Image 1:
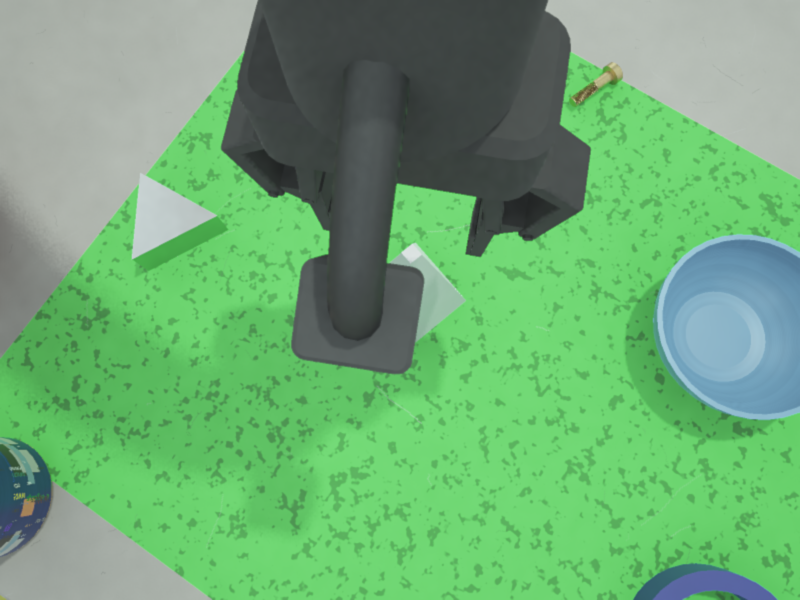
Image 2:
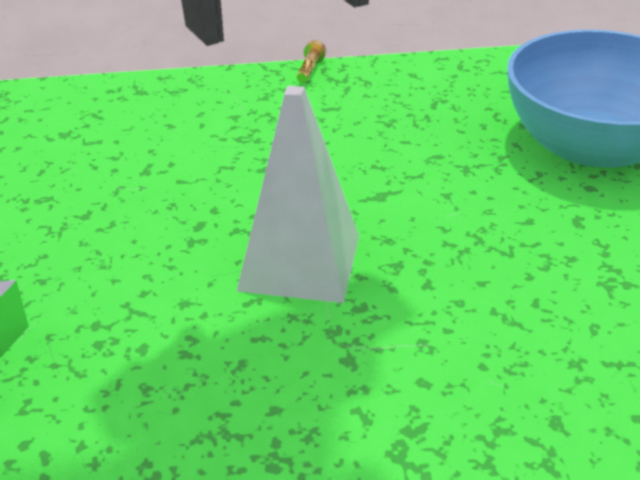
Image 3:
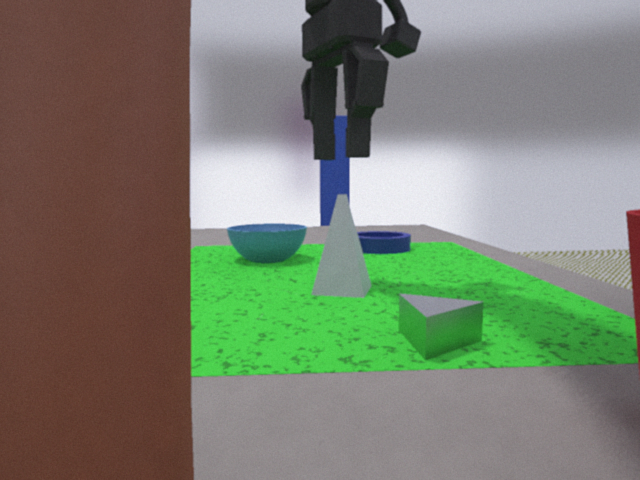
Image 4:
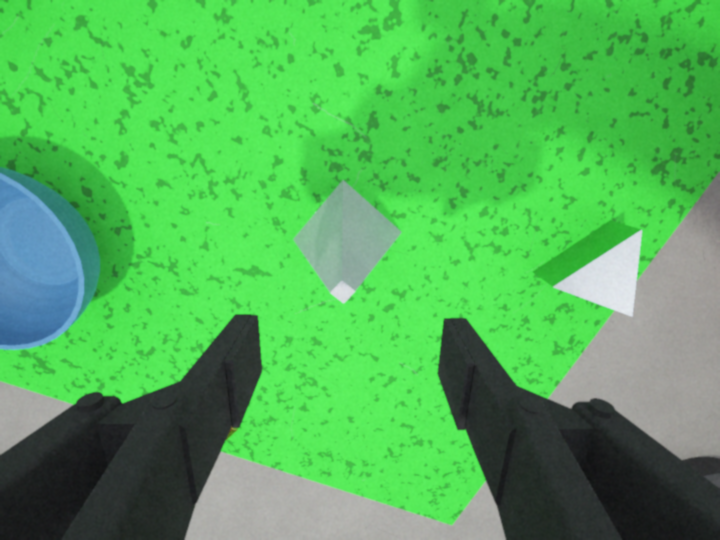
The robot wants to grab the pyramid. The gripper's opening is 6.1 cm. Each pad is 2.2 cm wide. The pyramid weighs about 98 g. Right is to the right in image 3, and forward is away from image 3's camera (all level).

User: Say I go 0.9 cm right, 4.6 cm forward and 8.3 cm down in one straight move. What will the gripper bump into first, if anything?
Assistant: The pyramid
